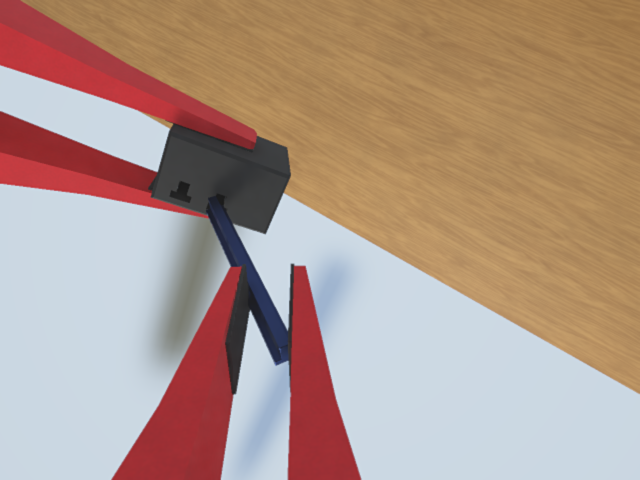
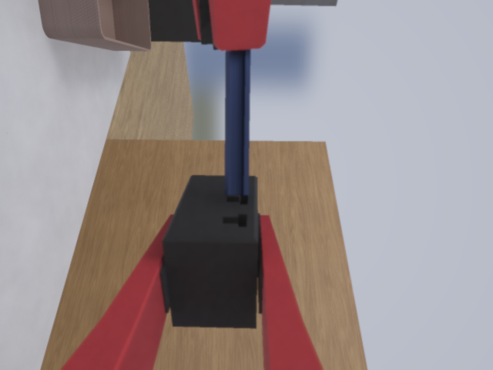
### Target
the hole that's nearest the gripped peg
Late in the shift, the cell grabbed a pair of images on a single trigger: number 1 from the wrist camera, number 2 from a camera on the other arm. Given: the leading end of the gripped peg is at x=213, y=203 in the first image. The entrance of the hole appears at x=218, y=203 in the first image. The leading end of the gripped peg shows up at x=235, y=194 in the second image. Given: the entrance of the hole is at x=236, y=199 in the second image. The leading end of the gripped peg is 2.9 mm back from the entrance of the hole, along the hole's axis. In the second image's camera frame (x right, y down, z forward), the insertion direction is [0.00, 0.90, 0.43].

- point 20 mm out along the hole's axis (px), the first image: x=213, y=227
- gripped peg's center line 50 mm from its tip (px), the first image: x=253, y=287
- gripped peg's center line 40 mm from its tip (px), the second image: x=236, y=79
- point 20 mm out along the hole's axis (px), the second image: x=236, y=146
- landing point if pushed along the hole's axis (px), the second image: x=235, y=201
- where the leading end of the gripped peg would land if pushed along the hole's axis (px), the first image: x=214, y=200
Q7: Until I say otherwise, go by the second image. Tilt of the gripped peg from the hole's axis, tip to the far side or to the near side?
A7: near side
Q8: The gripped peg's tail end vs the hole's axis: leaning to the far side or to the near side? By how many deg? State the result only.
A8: far side, 21°
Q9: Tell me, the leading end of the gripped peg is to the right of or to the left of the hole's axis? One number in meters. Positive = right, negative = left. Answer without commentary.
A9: -0.0006
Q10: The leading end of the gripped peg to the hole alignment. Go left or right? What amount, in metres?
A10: right, 0.0006 m
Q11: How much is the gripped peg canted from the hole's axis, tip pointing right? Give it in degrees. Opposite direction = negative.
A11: -1
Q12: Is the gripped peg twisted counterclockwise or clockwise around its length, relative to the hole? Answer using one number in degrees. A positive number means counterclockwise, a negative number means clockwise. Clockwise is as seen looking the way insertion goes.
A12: 29
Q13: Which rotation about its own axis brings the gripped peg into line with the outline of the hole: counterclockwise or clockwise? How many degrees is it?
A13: clockwise, 29°
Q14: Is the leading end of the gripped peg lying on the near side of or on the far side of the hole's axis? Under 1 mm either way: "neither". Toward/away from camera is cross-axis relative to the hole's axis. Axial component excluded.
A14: near side
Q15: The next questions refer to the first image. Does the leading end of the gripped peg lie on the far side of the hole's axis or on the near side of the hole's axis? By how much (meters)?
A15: near side, 0.0007 m
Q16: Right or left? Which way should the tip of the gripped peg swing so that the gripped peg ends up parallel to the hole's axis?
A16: right
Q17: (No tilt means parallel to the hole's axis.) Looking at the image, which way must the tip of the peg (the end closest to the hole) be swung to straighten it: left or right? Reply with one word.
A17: right
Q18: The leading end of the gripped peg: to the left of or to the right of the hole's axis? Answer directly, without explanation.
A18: left
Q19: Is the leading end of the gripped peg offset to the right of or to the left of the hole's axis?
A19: left
